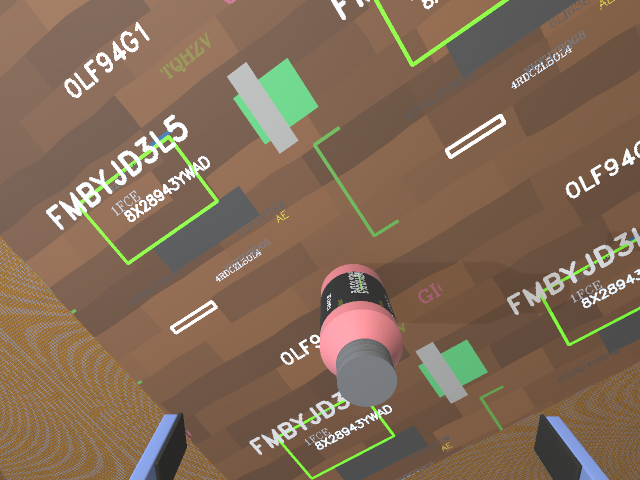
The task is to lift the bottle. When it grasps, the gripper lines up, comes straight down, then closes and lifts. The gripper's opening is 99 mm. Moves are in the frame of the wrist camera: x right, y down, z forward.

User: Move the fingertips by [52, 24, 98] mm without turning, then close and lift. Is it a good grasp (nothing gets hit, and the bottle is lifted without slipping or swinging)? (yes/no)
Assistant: no
